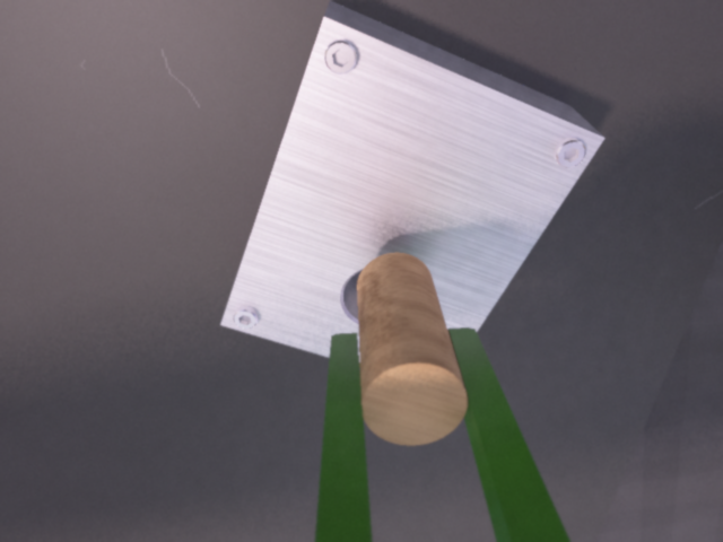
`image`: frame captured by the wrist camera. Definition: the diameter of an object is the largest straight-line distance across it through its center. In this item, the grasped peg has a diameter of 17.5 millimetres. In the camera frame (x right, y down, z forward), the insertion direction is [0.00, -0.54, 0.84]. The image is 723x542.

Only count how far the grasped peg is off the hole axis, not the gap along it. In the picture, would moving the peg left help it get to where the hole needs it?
Yes
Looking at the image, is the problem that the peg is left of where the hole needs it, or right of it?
It's right of it.
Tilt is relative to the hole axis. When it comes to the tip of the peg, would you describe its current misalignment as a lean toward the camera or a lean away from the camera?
Away
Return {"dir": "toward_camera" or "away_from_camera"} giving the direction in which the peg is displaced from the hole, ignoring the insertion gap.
{"dir": "toward_camera"}
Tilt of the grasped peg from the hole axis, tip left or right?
left
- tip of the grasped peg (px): (395, 286)
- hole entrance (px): (379, 298)
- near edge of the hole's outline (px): (376, 268)
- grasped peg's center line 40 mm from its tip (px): (414, 403)
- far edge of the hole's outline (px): (381, 326)
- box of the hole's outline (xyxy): [343, 268, 415, 326]
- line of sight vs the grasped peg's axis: 29.5°
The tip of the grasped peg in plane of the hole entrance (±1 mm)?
no
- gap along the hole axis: 9.8 mm
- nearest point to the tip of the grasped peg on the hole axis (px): (380, 322)
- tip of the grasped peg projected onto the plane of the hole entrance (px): (393, 264)
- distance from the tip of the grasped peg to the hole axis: 10.9 mm
